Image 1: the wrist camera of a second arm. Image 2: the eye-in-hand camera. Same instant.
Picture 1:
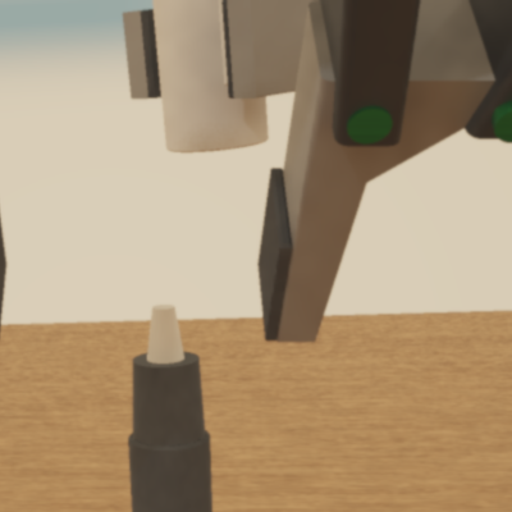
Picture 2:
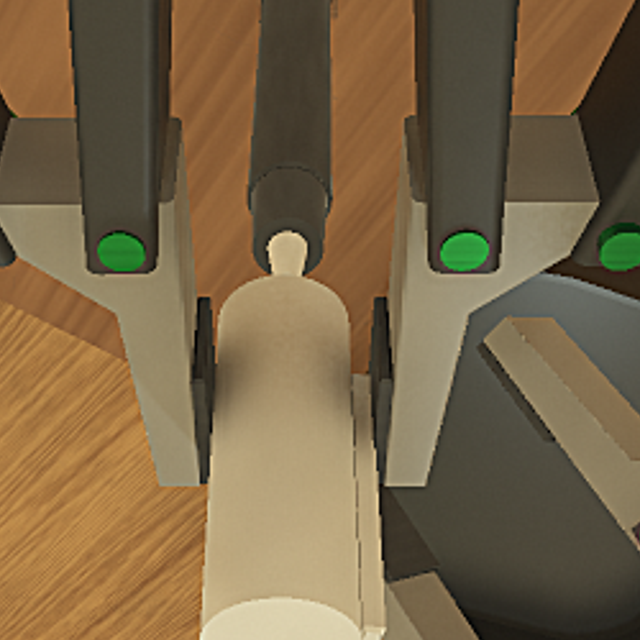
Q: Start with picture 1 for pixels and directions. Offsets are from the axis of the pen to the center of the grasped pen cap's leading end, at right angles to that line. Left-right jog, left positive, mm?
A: 10 mm

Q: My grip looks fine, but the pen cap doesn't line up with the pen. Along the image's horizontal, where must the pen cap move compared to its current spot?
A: To the left of it.

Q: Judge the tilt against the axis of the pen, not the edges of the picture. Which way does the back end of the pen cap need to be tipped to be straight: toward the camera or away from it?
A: The back end needs to be tipped away from the camera.

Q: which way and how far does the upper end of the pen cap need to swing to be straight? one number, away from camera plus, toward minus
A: +3.4°

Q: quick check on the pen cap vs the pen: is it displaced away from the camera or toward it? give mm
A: away from the camera, 7 mm

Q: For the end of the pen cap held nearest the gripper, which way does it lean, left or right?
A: left

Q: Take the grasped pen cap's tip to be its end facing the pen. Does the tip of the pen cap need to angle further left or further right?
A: Further left

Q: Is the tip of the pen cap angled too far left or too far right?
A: Too far right
